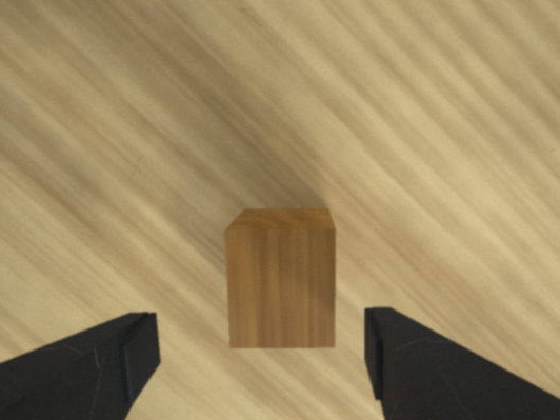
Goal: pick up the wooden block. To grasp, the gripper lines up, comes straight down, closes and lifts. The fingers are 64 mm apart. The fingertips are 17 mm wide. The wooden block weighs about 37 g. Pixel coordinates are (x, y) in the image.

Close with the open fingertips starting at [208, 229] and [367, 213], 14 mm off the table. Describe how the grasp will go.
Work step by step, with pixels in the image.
Way in: clear.
The fingers overlap it by 27 mm from their tips.
Width at the pads: 37 mm
Once gripped, the pads press on it head-on.
Weight: about 37 g
Center of mass: [284, 270], 18 mm horizontally from the middle of where it's gripped
The pads can hold that.
Answer: It's held firmly, and lifts cleanly.
